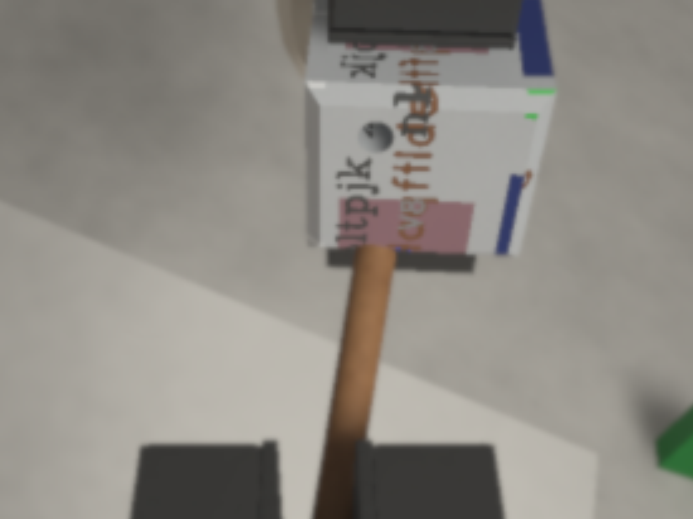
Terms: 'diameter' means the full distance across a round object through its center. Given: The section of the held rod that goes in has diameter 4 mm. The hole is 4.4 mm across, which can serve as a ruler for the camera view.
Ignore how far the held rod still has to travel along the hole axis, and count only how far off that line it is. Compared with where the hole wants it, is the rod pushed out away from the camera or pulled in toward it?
Pulled in

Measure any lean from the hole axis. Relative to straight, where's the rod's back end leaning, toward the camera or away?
It's leaning away from the camera.

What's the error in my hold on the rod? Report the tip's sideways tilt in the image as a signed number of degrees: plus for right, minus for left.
6°

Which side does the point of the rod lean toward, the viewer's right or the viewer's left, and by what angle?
The viewer's right, 6°
